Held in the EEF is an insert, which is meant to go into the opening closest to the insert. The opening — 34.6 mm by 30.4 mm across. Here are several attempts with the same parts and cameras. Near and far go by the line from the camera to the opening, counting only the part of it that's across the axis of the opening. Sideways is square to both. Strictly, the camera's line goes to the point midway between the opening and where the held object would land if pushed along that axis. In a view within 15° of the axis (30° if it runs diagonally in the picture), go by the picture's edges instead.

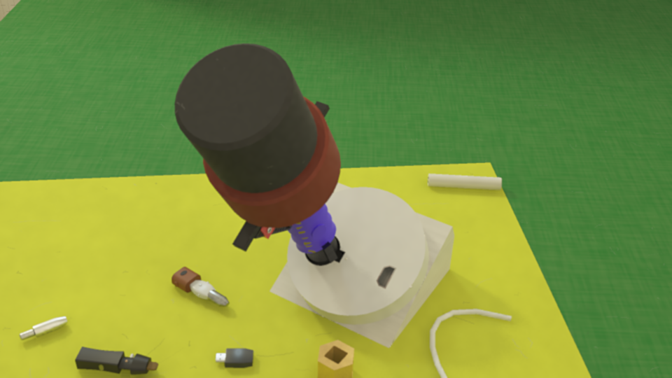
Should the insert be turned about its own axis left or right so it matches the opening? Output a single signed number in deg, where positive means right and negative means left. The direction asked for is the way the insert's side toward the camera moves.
22
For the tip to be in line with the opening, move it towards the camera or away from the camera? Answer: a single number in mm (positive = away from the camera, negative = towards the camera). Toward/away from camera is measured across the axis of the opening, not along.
0.5
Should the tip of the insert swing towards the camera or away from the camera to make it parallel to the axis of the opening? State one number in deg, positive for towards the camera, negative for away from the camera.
-6
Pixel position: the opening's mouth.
(322, 248)
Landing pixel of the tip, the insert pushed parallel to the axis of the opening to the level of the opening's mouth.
(322, 249)

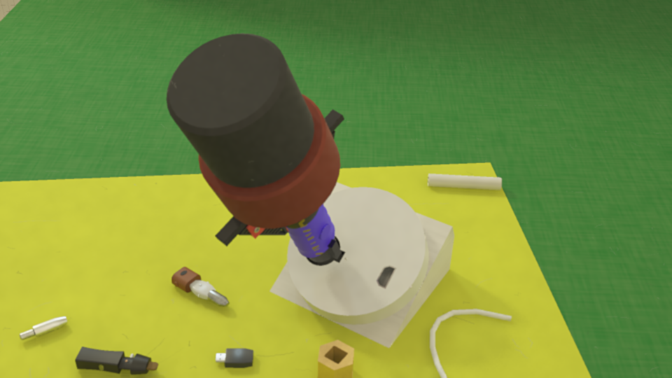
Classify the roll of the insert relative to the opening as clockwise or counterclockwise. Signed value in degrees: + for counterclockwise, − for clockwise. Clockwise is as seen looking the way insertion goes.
-1
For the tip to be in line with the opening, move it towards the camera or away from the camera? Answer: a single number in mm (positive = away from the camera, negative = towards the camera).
5.0
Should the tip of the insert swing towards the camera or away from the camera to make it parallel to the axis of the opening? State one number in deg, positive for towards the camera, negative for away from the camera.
1
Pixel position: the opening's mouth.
(322, 248)
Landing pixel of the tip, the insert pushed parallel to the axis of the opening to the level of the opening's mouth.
(324, 253)

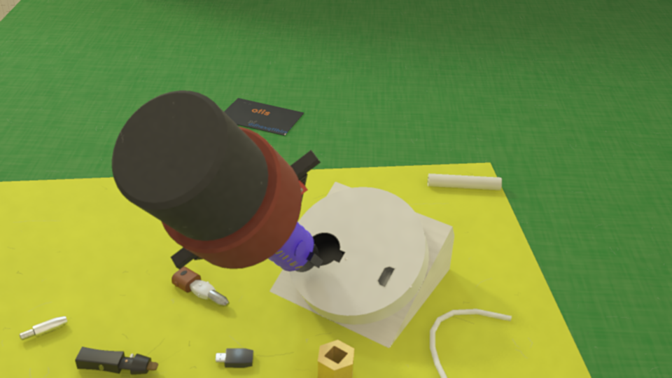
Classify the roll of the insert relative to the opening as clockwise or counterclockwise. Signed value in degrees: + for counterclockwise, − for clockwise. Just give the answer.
-1
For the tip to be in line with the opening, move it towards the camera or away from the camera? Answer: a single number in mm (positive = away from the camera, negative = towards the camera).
2.7
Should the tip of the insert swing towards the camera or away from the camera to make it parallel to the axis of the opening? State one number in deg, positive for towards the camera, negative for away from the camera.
5
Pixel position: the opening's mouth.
(322, 248)
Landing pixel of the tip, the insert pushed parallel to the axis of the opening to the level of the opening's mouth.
(306, 261)

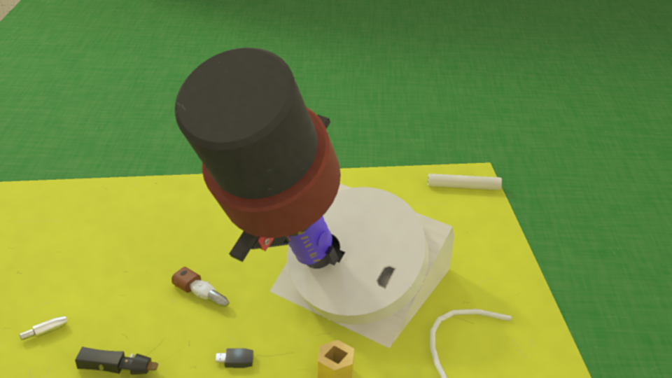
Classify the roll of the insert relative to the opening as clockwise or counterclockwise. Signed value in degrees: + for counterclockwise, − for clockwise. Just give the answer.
0
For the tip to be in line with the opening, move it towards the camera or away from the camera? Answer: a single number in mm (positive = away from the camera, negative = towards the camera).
3.7
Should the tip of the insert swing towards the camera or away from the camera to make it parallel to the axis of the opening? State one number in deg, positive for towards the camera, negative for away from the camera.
1
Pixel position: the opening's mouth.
(322, 248)
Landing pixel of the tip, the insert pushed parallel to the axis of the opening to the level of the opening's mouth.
(319, 255)

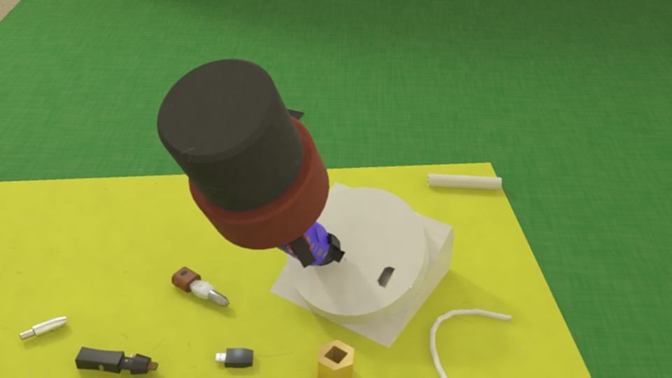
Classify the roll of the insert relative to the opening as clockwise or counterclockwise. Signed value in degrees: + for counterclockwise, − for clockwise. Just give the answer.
31
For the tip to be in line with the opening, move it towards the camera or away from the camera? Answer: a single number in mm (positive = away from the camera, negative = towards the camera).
2.4
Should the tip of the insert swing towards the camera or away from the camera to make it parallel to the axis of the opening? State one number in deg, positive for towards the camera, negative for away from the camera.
7
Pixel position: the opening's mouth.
(322, 248)
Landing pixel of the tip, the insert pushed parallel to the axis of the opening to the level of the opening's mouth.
(322, 251)
